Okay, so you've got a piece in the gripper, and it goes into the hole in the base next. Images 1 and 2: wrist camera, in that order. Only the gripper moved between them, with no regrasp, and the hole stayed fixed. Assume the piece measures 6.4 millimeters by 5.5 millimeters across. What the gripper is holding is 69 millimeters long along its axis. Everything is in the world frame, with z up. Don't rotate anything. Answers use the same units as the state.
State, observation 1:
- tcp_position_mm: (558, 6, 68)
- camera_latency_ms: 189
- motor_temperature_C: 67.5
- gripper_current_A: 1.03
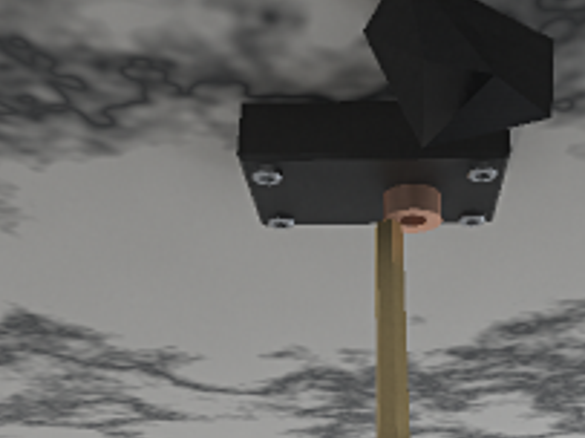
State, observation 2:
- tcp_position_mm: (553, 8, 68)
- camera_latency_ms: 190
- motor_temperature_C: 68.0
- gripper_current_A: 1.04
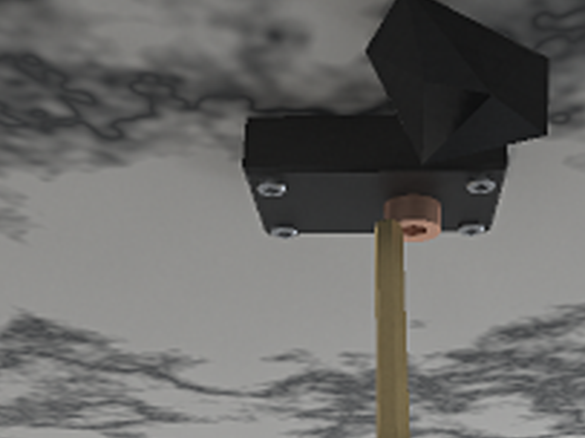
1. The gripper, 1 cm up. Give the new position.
(553, 8, 78)
